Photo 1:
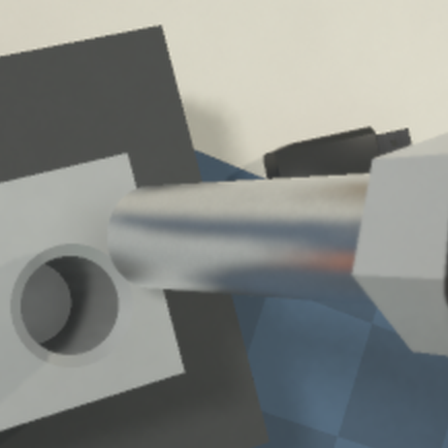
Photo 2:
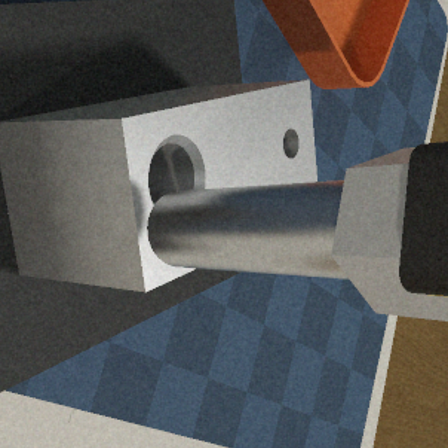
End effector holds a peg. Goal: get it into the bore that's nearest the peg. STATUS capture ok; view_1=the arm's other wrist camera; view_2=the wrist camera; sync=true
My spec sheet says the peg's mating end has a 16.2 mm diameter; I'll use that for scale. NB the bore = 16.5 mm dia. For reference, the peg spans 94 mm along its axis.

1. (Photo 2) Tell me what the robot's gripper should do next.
Swing the peg's tail end 2.8° down in the image and 16.9° farther from the camera, pivoting on its leading end. Move the peg 11 mm up in the image and 10 mm farther from the camera. Then guide it straight in.
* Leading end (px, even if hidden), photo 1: (143, 236)
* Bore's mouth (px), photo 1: (72, 305)
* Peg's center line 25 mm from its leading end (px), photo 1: (239, 237)
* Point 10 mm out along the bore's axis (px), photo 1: (86, 306)
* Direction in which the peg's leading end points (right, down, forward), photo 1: [-0.61, -0.02, 0.79]
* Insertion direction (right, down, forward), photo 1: [-0.35, 0.03, 0.94]
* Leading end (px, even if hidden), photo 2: (174, 228)
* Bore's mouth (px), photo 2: (178, 179)
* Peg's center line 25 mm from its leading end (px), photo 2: (246, 229)
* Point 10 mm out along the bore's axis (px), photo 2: (212, 180)
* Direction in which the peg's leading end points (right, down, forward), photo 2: [-0.61, -0.02, 0.79]
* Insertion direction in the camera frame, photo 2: [-0.81, -0.07, 0.58]
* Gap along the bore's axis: 8 mm
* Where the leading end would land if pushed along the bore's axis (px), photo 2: (146, 226)
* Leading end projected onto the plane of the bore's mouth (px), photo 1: (130, 239)
